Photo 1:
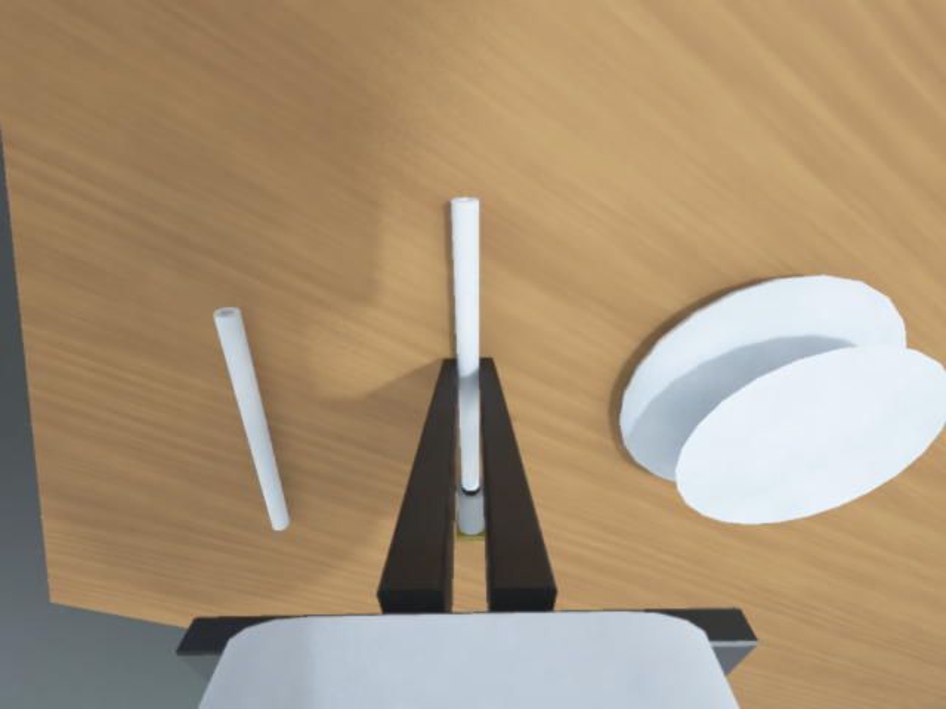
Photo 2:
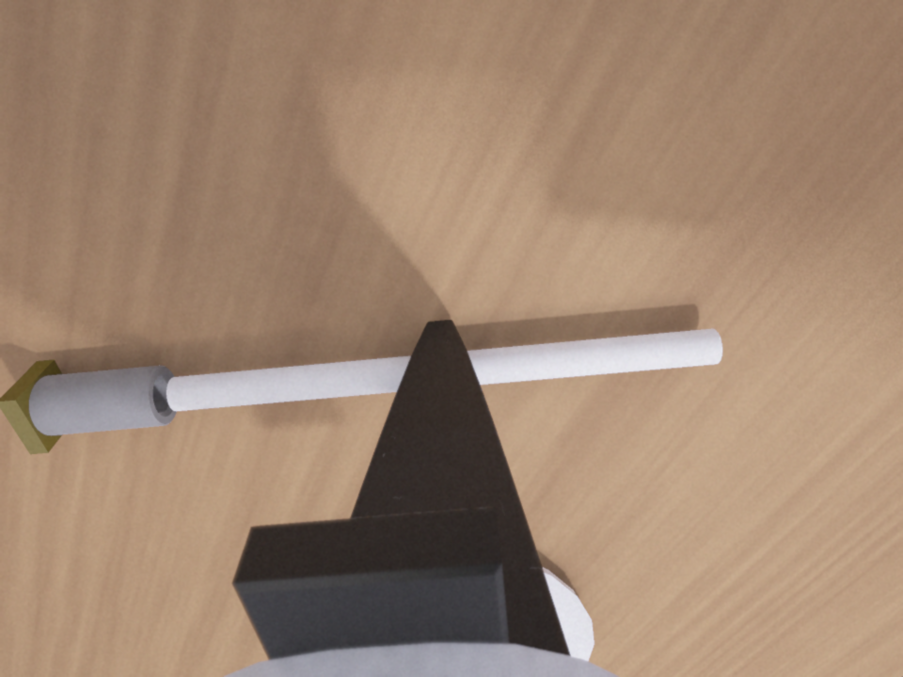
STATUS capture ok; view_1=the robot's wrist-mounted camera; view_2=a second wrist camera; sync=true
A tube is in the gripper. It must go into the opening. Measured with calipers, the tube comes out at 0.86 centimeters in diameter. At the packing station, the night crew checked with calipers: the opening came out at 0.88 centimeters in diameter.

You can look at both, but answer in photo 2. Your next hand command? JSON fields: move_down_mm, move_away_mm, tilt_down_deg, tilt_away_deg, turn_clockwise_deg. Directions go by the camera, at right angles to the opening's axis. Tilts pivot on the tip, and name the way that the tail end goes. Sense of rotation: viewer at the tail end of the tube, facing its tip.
{"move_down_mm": 0.0, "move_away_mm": -0.1, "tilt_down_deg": 0, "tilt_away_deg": 0, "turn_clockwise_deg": 0}
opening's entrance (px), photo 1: (470, 487)
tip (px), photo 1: (470, 483)
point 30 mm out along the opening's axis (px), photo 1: (469, 445)
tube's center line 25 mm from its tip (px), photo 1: (470, 448)
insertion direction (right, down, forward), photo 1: [0.01, 0.84, 0.54]
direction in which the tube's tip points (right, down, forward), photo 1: [0.01, 0.84, 0.54]
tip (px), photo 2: (175, 394)
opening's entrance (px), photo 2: (164, 395)
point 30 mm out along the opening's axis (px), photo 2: (281, 384)
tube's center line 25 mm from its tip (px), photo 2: (272, 385)
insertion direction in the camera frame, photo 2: [-0.99, 0.09, 0.05]
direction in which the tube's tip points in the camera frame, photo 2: [-0.99, 0.09, 0.05]
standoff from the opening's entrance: 3 mm
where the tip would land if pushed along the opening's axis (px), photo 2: (164, 395)
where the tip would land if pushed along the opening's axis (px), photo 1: (470, 487)

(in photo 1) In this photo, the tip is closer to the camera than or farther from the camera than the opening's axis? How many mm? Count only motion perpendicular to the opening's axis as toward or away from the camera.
0 mm
